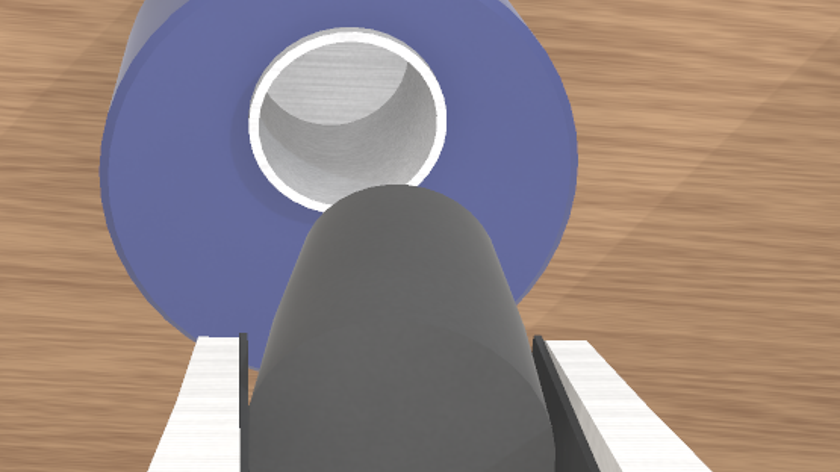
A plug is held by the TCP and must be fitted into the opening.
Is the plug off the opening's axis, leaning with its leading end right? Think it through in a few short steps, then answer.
Leading end at (397, 273)
30 mm back along its center line: (396, 403)
If it were straight, that would be at (430, 404)
The difference has a component of 32.4 px left
At about 8.55 px/mm, that's 32.4 / 8.55 = 3.8 mm
Its tail end leans asin(3.8 / 30) = 7° that way, so its leading end points right
=> yes
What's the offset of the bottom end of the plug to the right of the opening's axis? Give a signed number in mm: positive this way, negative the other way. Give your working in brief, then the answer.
Leading end at (397, 273), opening at (347, 125)
Gap along the axis ≈ 54.0 mm
Pushed straight in, it lands at (360, 123)
Its miss has a component of 13.1 px right
Scale that way ≈ 5.43 px/mm
Offset = 13.1 / 5.43 = 2.4 mm
=> 2.4
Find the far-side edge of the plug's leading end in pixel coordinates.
(416, 356)
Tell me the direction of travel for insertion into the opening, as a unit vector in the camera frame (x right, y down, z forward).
[0.00, -0.34, 0.94]
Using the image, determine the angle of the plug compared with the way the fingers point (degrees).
7°
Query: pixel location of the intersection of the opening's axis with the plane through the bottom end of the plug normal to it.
(381, 276)
